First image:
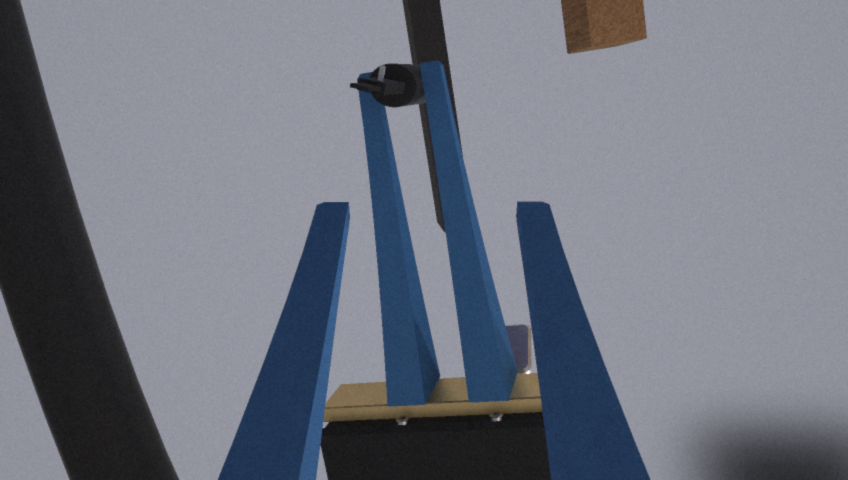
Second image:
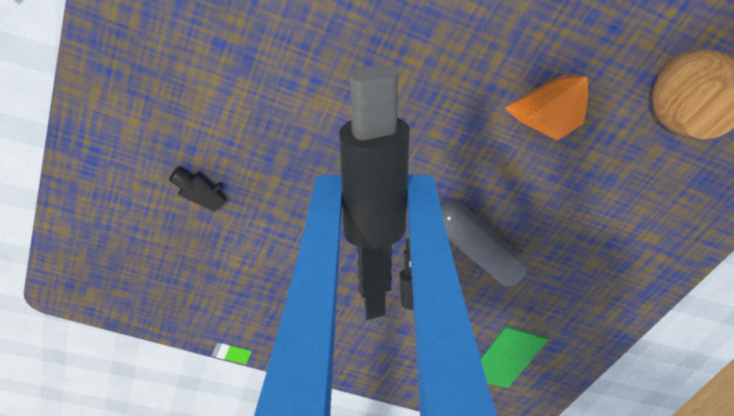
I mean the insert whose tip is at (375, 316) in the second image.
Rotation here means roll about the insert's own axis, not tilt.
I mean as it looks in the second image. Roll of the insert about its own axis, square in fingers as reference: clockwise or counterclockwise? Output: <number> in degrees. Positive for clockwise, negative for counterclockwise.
-20
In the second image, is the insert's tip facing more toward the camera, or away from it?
Away
